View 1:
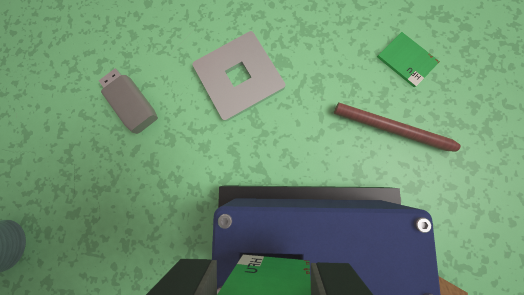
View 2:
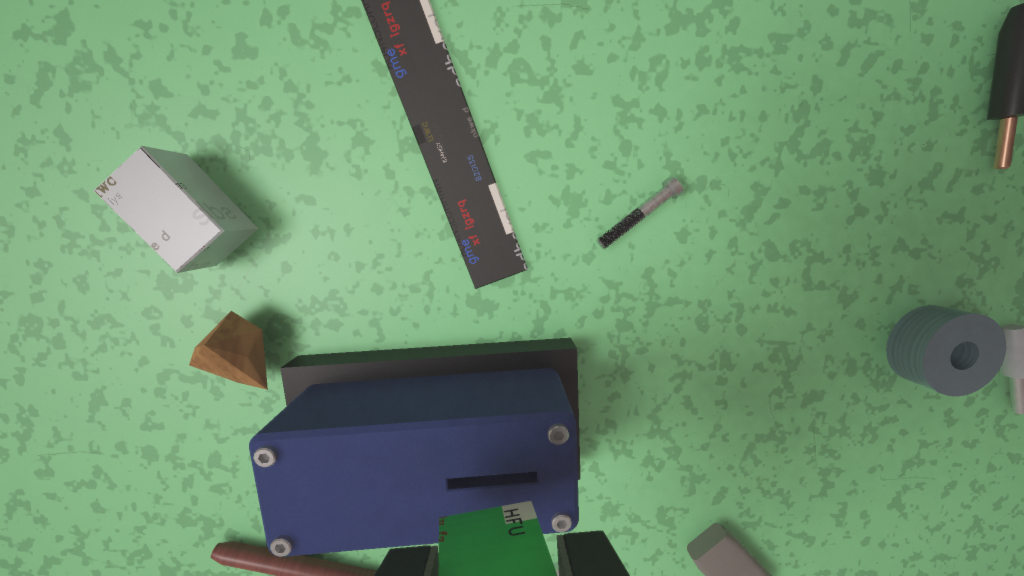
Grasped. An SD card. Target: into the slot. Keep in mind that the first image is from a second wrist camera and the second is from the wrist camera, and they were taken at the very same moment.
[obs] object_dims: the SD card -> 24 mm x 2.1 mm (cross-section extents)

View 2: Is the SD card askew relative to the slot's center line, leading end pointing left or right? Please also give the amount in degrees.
left, 8 degrees

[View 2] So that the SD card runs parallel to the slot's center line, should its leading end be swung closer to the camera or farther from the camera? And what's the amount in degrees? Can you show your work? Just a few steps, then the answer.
If it were straight, the SD card would be seen about 40° from end-on
It's seen about 35° from end-on
Its rear end leans 40 - 35 = 5° closer to the camera, so its leading end points farther from the camera
=> closer, 5 degrees

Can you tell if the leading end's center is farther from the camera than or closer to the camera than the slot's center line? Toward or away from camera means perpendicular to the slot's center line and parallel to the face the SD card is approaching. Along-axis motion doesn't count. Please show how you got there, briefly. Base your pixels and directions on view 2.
View 2: leading end at (486, 512), slot at (492, 481)
View 1: leading end at (275, 260), slot at (270, 258)
Let g be the gap along the axis, d the offset away from view 2's camera, and s the offset to the right in view 2
s ≈ -1.5 mm
In view 2 it looks 7.2 mm out along the axis: 0.59 g + 0.81 d + 0.01 s = 7.2
In view 1 it looks 0.5 mm out along the axis: 0.35 g - 0.94 d - 0.04 s = 0.5
Solving: g = 8.5 mm, d = 2.7 mm
=> farther
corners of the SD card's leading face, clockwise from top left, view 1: (243, 254), (309, 260), (309, 266), (243, 260)
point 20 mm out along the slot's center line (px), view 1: (269, 285)
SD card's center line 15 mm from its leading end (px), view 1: (267, 285)
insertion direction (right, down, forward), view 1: [0.04, 0.15, 0.99]
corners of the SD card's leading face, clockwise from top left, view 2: (438, 517), (531, 500), (531, 507), (439, 524)
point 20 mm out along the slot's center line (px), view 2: (491, 538)
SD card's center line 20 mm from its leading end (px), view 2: (496, 574)
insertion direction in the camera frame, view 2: [-0.05, -0.17, 0.98]
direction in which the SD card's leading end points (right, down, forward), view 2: [-0.19, -0.09, 0.98]
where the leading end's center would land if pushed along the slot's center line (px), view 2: (487, 490)
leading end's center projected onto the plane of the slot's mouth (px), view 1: (275, 251)
